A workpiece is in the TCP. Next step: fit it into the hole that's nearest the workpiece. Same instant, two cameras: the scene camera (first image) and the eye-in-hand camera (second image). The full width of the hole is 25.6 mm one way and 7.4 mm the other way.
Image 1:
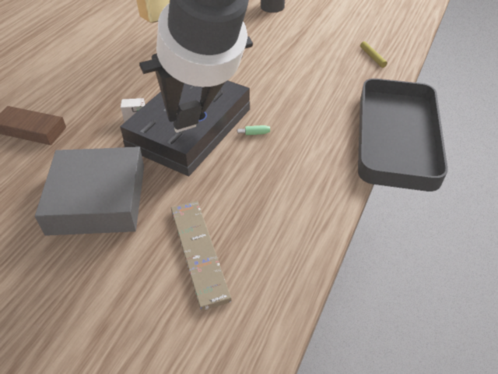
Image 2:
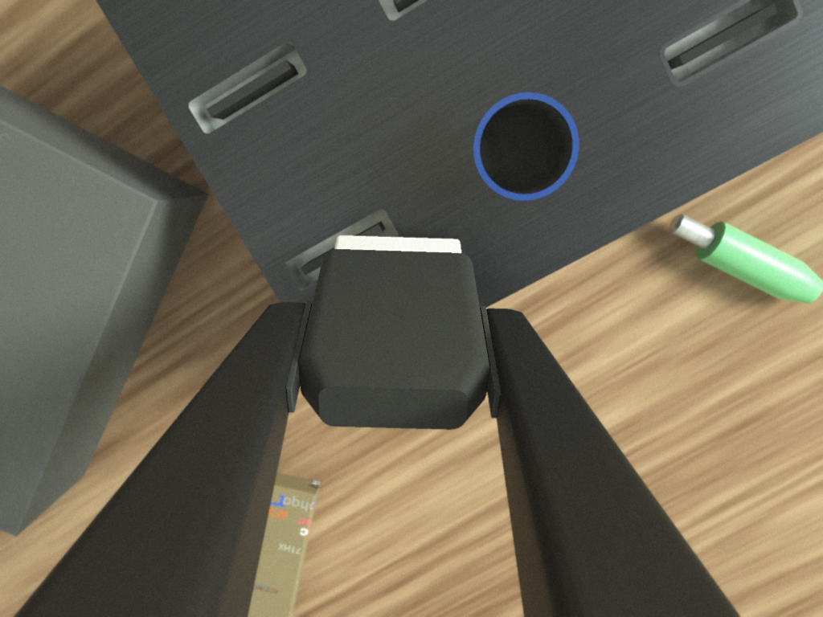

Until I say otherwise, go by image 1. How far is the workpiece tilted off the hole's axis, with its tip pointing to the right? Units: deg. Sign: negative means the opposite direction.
-9

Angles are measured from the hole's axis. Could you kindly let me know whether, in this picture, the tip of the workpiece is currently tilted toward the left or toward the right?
The tip is tilted toward the left.

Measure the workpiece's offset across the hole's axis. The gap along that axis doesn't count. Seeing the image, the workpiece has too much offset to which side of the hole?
The right

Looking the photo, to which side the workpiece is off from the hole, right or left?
Right

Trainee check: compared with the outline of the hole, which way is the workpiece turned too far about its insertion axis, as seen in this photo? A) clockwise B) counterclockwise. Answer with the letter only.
A

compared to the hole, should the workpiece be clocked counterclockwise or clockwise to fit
counterclockwise

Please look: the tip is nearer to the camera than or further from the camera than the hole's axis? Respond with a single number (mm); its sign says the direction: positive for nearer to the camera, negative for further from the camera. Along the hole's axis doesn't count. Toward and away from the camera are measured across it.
-5.5

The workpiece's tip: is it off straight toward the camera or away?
Away, by 20°.

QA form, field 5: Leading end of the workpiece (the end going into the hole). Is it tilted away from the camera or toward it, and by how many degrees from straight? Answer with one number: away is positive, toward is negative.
20°
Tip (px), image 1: [185, 127]
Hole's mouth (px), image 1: [176, 137]
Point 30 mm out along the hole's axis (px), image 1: [173, 116]
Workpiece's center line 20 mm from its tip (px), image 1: [186, 118]
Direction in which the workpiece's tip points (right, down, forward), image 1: [-0.22, 0.41, 0.89]
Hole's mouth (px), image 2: [341, 250]
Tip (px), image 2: [397, 251]
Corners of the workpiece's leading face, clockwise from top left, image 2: [336, 234], [459, 238], [457, 267], [337, 263]
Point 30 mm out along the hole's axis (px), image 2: [316, 274]
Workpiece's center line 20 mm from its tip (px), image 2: [396, 306]
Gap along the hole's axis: 8.1 mm
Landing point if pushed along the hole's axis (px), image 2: [399, 246]
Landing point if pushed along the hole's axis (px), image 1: [185, 132]

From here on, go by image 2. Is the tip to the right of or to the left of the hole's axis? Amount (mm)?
12.9 mm right
